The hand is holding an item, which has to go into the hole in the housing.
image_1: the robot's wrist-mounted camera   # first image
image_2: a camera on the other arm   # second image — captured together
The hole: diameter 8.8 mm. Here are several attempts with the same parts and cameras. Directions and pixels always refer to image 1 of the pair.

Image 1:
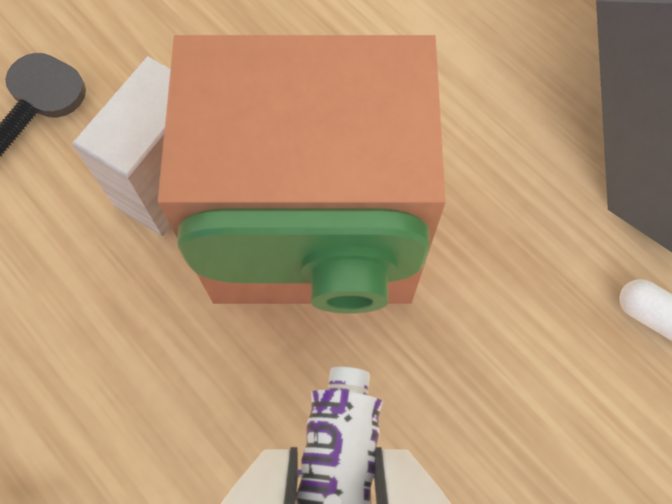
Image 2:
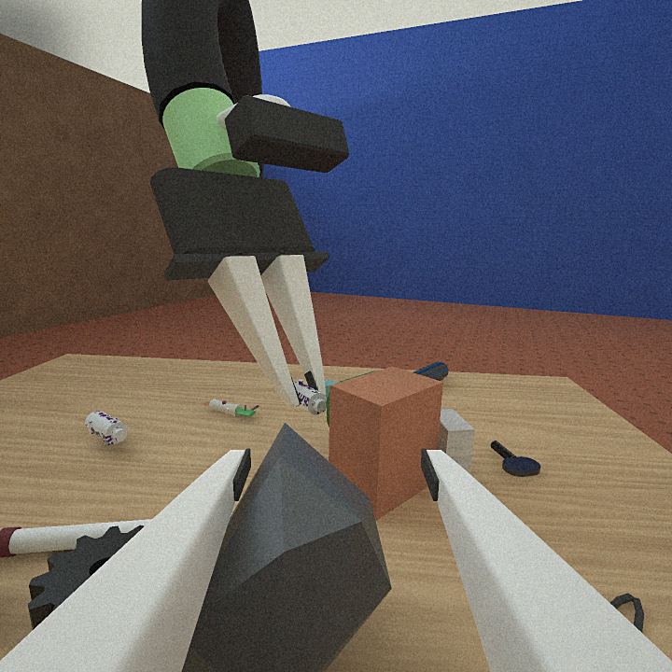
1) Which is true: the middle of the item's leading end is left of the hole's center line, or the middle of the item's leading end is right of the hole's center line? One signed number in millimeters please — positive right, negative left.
0.0

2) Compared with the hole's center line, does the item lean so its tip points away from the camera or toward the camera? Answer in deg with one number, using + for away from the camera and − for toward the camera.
-1

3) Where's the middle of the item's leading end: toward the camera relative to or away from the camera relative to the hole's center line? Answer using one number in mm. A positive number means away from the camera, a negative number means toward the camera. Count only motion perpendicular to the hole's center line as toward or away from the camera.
+7.2
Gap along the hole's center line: 11.5 mm

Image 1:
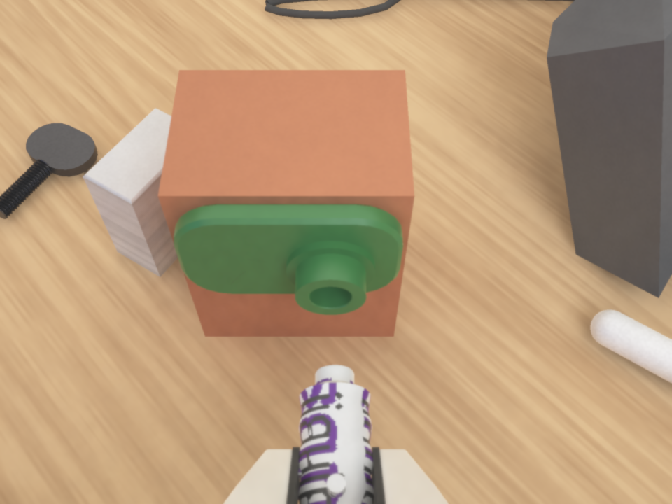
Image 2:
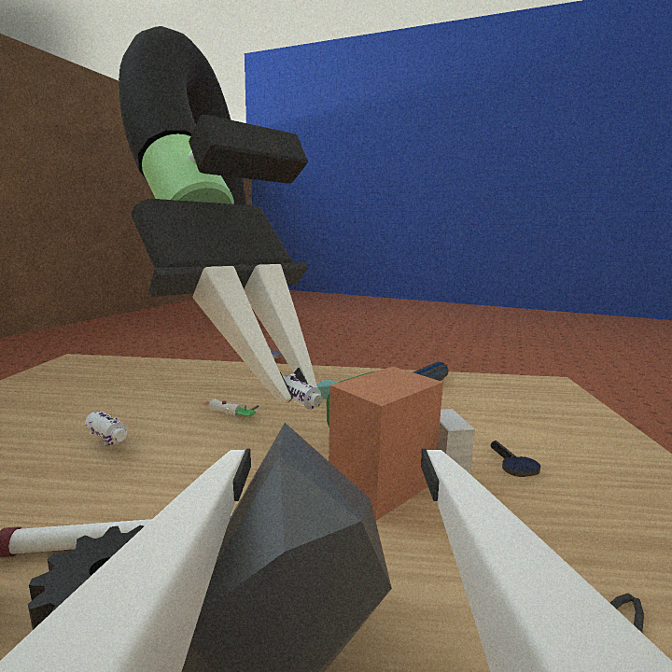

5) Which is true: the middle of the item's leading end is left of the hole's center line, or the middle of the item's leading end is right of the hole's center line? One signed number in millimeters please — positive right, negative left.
+0.9

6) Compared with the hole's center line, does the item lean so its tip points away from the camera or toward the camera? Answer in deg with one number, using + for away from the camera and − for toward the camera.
+1

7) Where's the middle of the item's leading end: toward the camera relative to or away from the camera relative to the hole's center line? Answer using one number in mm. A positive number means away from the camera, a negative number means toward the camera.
+4.4
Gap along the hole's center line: 14.6 mm

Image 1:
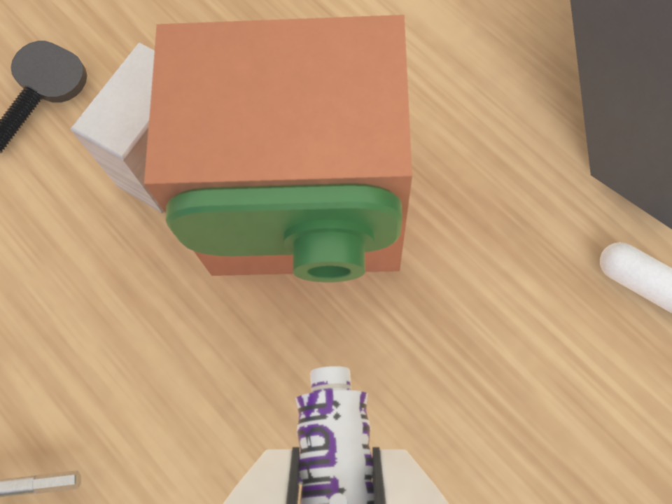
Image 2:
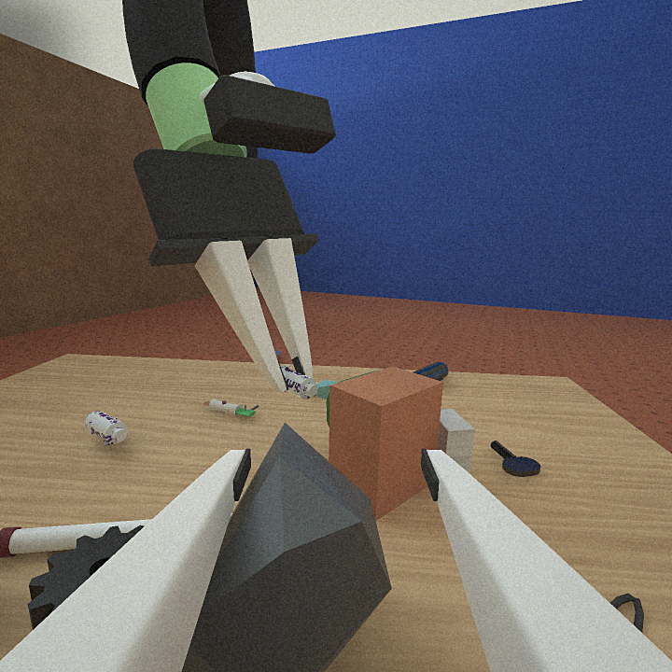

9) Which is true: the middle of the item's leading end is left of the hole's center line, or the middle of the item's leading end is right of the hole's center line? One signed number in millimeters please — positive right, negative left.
0.0

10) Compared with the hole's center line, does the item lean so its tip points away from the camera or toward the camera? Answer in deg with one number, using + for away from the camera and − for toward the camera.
+2

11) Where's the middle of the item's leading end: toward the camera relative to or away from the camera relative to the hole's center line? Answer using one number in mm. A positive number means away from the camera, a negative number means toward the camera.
0.0
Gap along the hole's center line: 19.8 mm

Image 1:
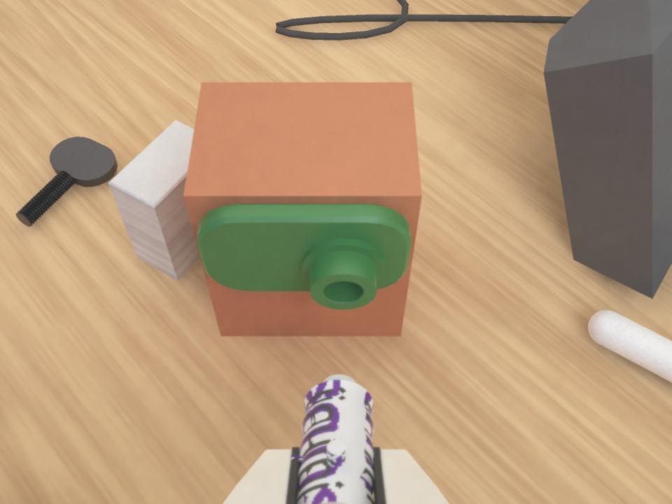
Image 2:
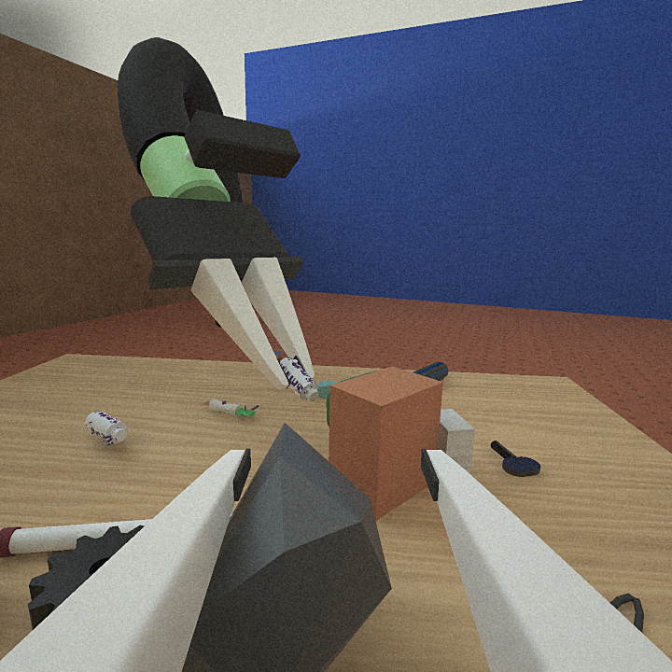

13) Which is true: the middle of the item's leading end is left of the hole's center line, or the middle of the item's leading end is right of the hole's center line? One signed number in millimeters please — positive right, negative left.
-0.9

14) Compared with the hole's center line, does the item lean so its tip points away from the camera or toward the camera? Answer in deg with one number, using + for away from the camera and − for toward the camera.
+21

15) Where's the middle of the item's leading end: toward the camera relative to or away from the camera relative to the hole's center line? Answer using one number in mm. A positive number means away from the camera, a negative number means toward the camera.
+3.9
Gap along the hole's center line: 20.7 mm
